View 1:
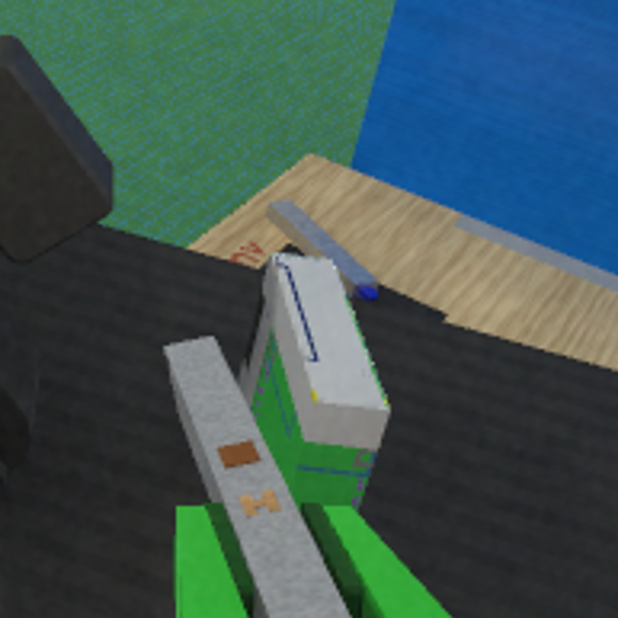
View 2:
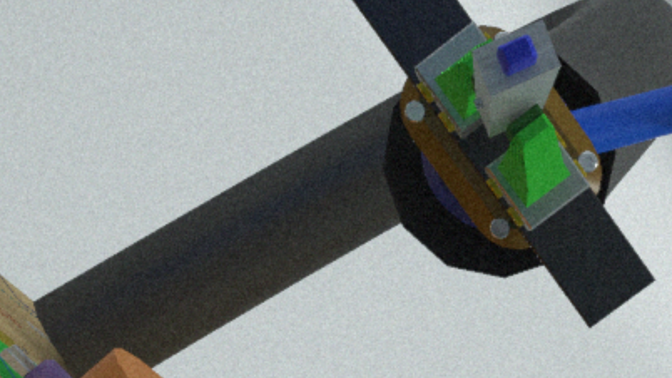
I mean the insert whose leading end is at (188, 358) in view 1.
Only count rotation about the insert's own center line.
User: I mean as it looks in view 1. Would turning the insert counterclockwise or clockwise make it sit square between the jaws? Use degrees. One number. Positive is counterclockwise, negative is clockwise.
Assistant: -14
